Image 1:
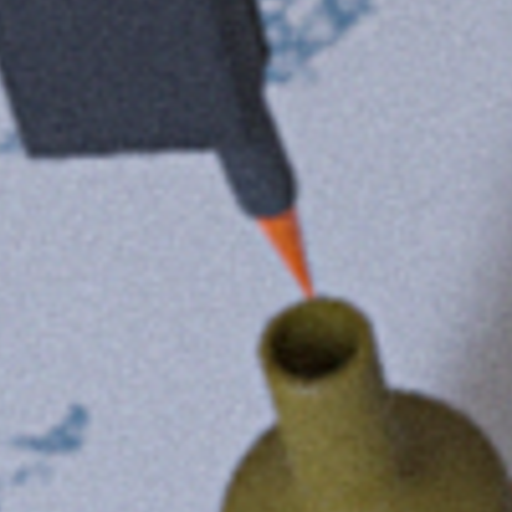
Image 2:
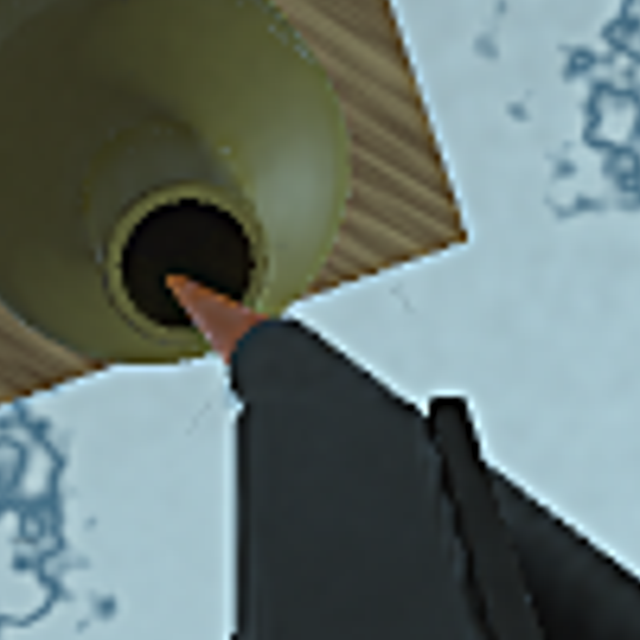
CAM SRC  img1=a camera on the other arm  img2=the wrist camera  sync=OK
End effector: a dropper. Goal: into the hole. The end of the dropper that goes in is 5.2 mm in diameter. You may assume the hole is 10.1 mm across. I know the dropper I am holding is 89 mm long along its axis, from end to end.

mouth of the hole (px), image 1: [315, 341]
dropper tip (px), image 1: [309, 293]
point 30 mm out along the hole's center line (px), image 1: [264, 165]
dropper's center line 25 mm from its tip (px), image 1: [264, 185]
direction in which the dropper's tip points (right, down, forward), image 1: [0.08, 0.47, 0.88]
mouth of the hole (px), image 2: [187, 265]
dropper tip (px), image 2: [174, 281]
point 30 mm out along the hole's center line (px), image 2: [230, 375]
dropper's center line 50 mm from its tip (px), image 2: [422, 486]
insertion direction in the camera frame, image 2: [-0.07, -0.17, 0.98]
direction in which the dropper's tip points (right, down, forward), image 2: [-0.27, -0.16, 0.95]
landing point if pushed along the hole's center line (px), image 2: [166, 260]
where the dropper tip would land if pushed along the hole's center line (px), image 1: [320, 329]
